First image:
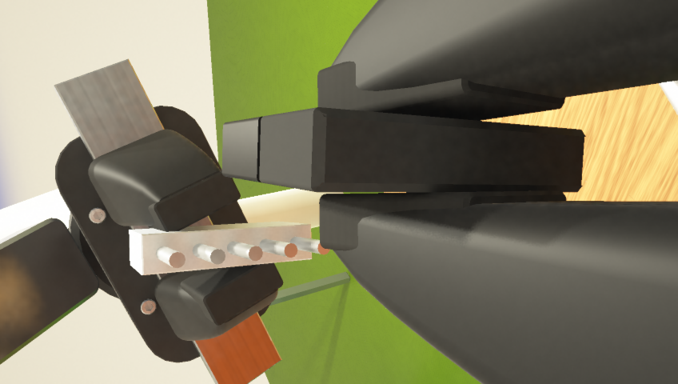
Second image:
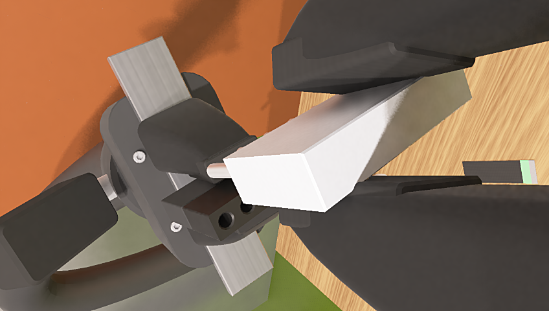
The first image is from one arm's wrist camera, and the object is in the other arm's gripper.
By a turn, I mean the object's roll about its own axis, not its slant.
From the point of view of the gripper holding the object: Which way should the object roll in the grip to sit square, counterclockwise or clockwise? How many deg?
clockwise, 25°
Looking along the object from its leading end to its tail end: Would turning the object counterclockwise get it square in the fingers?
yes
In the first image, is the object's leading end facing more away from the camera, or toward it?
toward
